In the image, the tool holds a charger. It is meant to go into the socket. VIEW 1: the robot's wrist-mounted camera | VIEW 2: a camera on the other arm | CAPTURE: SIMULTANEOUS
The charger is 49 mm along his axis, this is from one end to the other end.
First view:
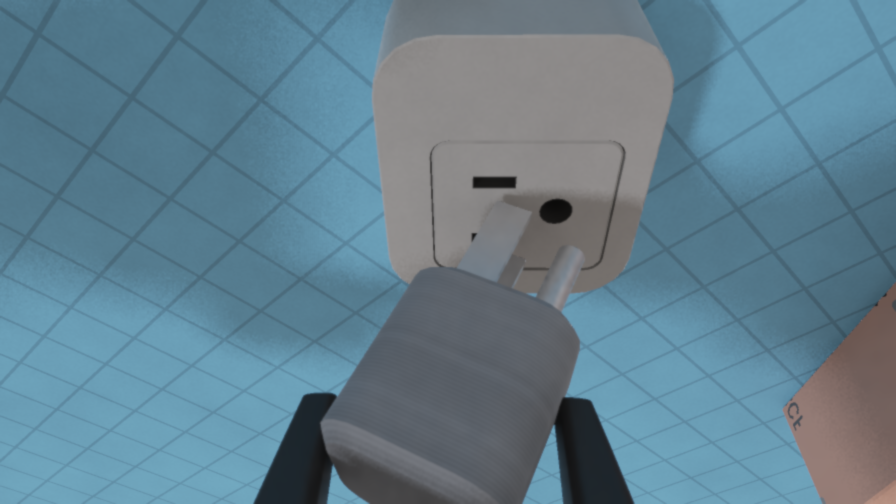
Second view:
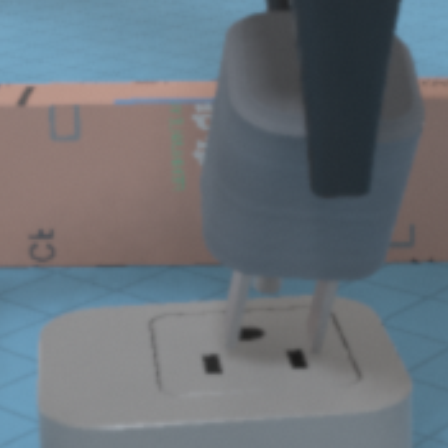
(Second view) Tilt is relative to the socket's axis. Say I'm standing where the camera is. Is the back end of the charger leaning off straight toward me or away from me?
Toward
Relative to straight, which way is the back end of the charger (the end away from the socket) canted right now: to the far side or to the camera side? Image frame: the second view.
Camera side
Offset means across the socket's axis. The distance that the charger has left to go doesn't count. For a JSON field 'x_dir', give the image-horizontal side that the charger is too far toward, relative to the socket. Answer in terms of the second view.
right
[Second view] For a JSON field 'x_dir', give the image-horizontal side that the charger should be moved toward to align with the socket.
left
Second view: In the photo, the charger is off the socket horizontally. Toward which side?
The right side
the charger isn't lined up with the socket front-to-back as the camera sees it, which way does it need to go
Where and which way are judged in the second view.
forward, toward the camera
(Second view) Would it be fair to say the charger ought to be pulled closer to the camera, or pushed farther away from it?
pulled
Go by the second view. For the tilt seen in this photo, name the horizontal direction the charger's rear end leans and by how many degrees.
Right, 10°
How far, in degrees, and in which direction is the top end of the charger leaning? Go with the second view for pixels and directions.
10° to the right
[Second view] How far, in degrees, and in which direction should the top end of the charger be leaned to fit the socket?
10° to the left
